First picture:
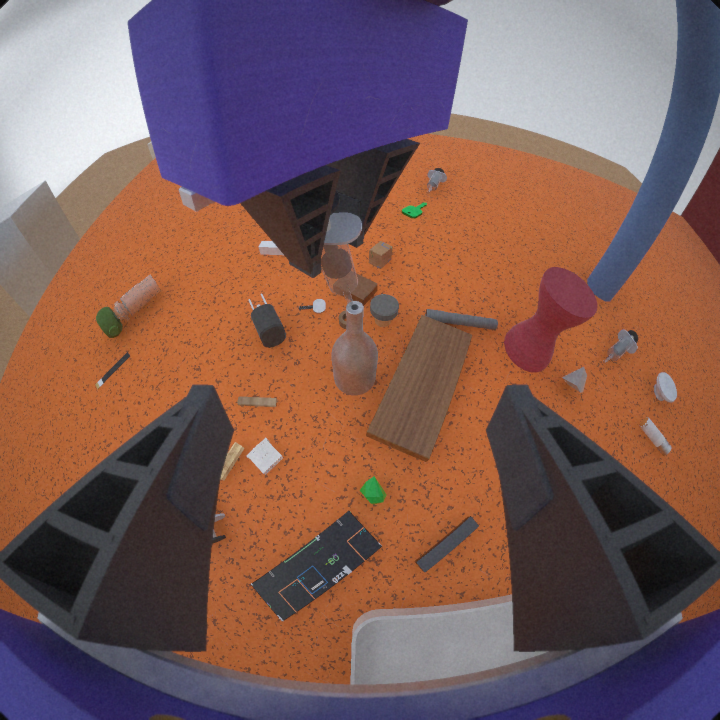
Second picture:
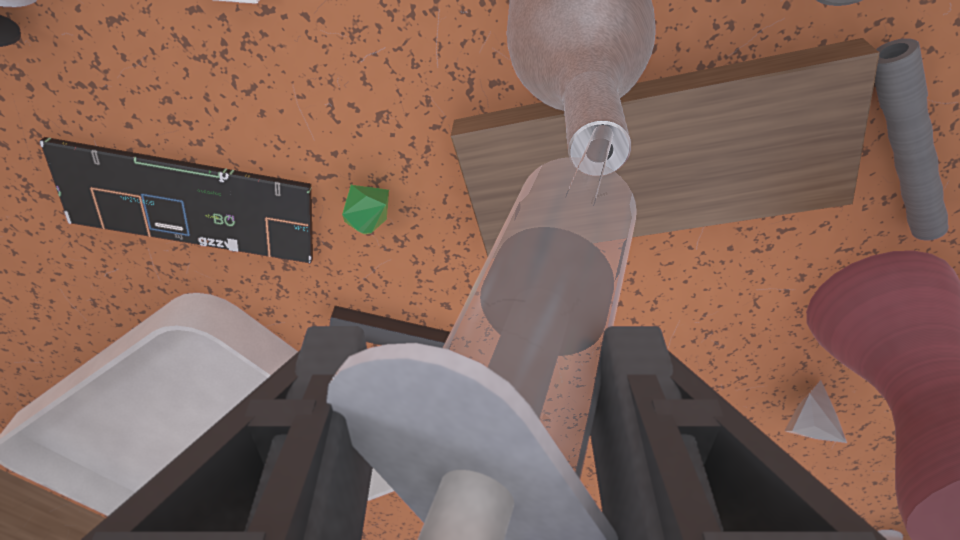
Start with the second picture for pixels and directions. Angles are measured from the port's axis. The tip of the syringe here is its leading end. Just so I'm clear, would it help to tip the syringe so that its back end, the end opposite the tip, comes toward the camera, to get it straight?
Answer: No
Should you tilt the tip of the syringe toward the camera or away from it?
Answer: toward
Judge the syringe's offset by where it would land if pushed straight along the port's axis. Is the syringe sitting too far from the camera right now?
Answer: No
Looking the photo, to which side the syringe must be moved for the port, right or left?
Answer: Left
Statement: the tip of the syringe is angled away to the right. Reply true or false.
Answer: true
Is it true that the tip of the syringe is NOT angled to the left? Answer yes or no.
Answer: yes
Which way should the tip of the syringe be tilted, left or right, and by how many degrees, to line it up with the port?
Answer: Left, 13 degrees
